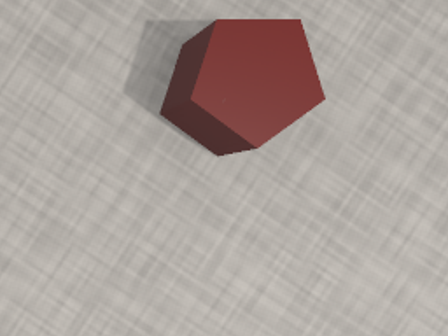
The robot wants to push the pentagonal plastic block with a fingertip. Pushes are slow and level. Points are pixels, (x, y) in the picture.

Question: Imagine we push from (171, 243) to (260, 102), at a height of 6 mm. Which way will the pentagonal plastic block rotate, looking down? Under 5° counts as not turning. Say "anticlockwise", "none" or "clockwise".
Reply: anticlockwise

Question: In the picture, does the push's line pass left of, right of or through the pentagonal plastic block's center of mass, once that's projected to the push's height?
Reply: Right of it

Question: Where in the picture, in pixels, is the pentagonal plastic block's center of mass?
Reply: (236, 86)

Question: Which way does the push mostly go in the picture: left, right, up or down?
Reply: up
